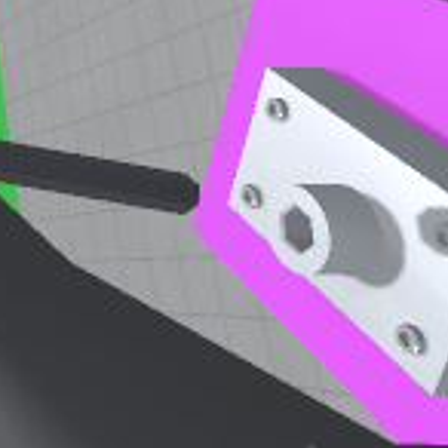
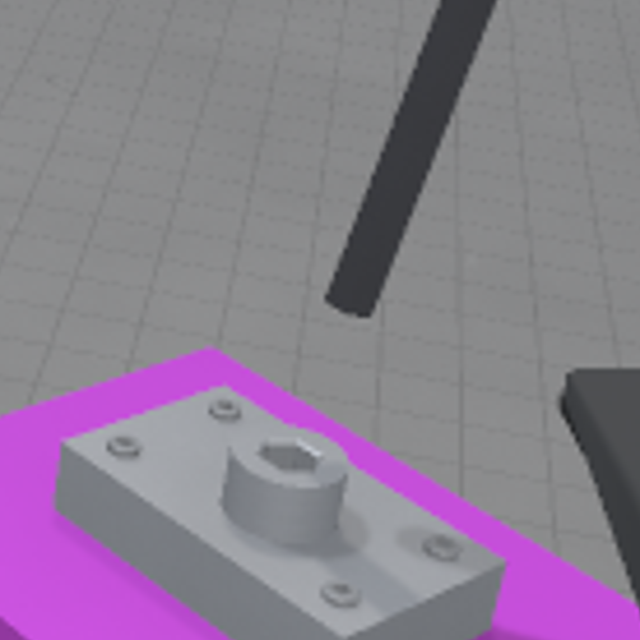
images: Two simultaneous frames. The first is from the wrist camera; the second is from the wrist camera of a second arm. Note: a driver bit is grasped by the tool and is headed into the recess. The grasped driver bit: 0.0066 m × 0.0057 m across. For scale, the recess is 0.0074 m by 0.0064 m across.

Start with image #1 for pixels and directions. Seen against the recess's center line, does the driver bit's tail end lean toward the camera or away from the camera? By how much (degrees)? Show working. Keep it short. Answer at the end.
If it were straight, the driver bit would be seen about 59° from end-on
It's seen about 51° from end-on
Its tail end leans 59 - 51 = 8° toward the camera, so its tip points away from the camera
Answer: toward, 8°
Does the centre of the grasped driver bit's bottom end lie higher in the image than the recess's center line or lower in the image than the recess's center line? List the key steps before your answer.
Tip at x=187, y=194, recess at x=295, y=229
Gap along the axis ≈ 18.3 mm
Pushed straight in, it lands at x=303, y=195
Its miss has a component of 34.4 px up in the image
Scale that way ≈ 6.52 px/mm
Offset = 34.4 / 6.52 = 5.3 mm
Answer: higher
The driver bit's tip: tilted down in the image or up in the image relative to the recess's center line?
down
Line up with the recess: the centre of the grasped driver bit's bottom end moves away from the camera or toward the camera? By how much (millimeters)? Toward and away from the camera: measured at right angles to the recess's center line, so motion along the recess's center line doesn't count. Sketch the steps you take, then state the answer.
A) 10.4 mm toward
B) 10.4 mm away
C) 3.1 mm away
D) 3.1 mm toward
Image #1: tip at x=187, y=194, recess at x=295, y=229
Image #2: tip at x=348, y=307, recess at x=290, y=455
Let g be the gap along the axis, d the offset away from image #1's camera, and s the offset downward in image #1
s ≈ -5.3 mm
In image #1 it looks 13.2 mm out along the axis: 0.82 g + 0.57 d + 0.01 s = 13.2
In image #2 it looks 3.3 mm across the axis (right is positive): -1.0 d - 0.04 s = 3.3
Solving: g = 18.3 mm, d = -3.1 mm
Answer: C
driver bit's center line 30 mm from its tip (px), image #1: x=12, y=163
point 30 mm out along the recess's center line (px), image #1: x=107, y=227
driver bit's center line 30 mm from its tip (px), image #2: x=440, y=73
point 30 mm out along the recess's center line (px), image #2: x=334, y=231
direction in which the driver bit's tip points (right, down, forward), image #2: [-0.29, 0.91, 0.31]
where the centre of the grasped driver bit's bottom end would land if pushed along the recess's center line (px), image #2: x=321, y=439
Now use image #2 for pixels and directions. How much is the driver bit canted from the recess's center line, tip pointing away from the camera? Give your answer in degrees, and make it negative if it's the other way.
-9
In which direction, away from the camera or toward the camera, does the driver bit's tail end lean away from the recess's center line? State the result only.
away
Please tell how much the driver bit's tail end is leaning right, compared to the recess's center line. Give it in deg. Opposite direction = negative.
9
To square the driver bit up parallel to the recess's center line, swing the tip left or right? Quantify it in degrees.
right, 9°
